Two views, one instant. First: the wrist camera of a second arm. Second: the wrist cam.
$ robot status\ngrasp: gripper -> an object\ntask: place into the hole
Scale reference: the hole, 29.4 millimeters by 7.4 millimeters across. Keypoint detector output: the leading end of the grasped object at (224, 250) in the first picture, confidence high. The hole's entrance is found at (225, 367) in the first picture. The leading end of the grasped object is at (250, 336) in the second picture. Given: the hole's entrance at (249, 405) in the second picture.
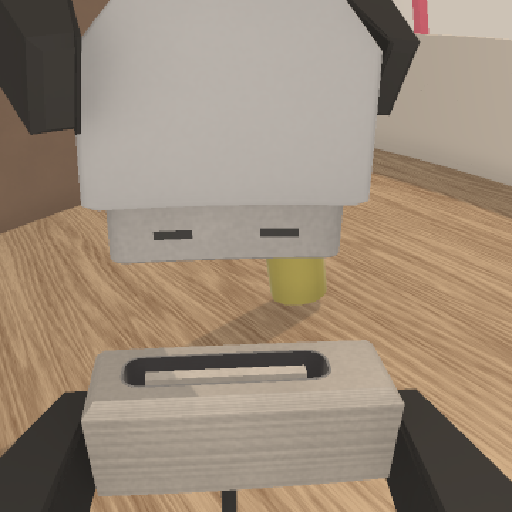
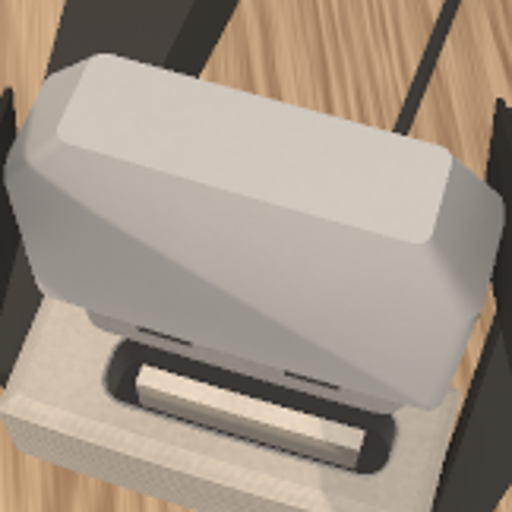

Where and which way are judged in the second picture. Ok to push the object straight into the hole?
Yes. It's lined up and straight, so guide it straight in.
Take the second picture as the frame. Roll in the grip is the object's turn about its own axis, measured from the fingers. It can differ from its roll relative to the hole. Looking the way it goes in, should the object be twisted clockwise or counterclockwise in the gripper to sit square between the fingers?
It should be twisted counterclockwise in the gripper.
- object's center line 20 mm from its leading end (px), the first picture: (226, 93)
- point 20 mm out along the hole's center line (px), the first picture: (224, 234)
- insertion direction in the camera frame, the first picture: [-0.04, 0.83, 0.56]
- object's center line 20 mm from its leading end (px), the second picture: (251, 230)
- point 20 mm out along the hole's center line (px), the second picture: (250, 326)
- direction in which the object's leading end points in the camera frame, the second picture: [-0.08, 0.56, 0.83]
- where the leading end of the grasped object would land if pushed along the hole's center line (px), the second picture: (249, 405)
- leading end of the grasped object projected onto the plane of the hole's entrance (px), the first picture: (225, 367)
